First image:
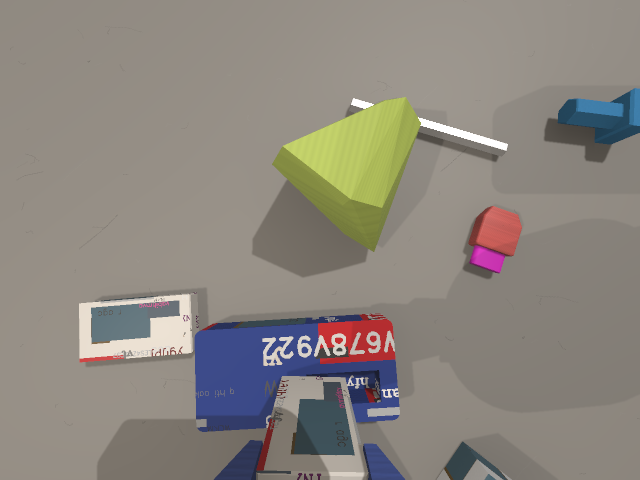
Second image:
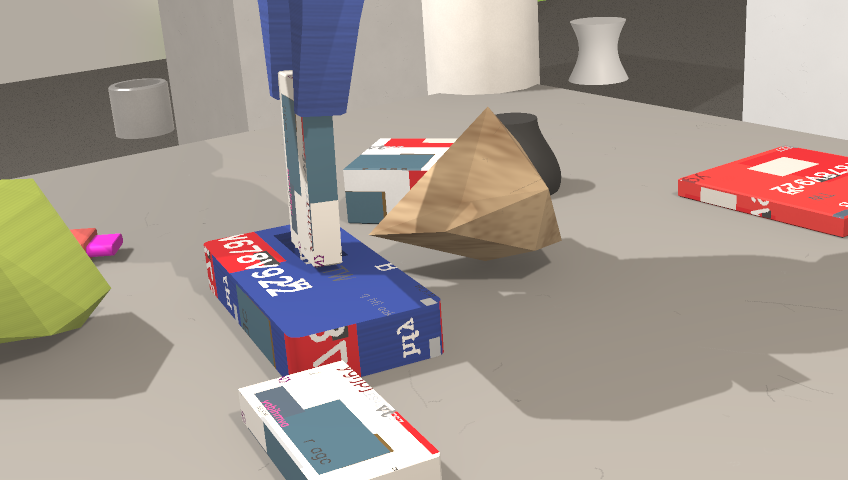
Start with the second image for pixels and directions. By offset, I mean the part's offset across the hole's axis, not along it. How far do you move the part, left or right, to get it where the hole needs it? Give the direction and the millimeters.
1.8 mm left

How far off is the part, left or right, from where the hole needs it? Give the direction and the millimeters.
1.8 mm right

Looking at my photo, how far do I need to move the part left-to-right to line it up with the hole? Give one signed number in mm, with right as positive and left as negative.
-1.8 mm

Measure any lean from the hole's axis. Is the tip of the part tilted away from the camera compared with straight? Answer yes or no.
no

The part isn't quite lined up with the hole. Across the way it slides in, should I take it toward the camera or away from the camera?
away

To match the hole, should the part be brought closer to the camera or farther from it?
Farther

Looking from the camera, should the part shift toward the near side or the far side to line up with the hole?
Far side

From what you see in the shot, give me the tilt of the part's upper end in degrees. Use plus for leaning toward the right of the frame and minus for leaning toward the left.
1.6°

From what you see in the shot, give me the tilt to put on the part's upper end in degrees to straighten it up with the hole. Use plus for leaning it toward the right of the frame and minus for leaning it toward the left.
-1.6°

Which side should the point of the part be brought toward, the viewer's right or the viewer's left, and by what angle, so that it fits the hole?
The viewer's right, 1.6°
